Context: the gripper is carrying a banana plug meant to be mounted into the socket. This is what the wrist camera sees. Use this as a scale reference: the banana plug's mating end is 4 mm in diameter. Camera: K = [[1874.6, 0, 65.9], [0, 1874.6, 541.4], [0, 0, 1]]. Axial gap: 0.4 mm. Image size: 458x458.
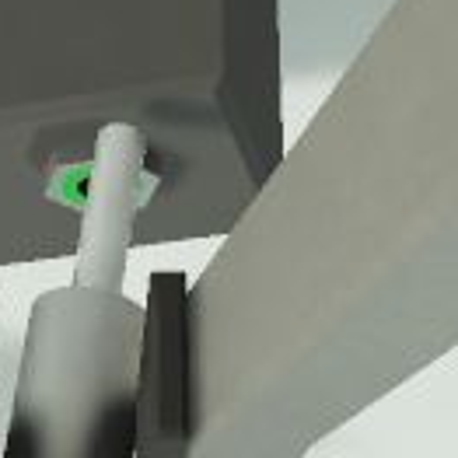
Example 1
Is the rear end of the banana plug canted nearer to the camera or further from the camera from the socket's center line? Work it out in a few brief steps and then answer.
If it were straight, the banana plug would be seen about 59° from end-on
It's seen about 53° from end-on
Its rear end leans 59 - 53 = 6° nearer to the camera, so its leading end points further from the camera
So: Nearer
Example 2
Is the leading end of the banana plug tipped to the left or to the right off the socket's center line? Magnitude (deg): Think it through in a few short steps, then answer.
Leading end at x=122, y=133
20 mm back along its center line: x=87, y=341
If it were straight, that would be at x=124, y=356
The difference has a component of 36.7 px to the left
At about 12.78 px/mm, that's 36.7 / 12.78 = 2.9 mm
Its rear end leans asin(2.9 / 20) = 8° that way, so its leading end points to the right
So: Right, 8°
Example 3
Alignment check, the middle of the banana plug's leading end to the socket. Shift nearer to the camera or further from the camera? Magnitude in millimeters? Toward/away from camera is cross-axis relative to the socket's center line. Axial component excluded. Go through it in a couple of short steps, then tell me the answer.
Leading end at x=122, y=133, socket at x=101, y=187
Gap along the axis ≈ 0.4 mm
Pushed straight in, it lands at x=122, y=128
Its miss has a component of 57.9 px nearer to the camera
Scale that way ≈ 6.0 px/mm
Offset = 57.9 / 6.0 = 9.6 mm
So: Further, 9.6 mm
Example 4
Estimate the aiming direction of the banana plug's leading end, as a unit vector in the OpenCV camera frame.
[0.15, -0.90, 0.41]
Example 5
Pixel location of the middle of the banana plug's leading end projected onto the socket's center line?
x=101, y=191
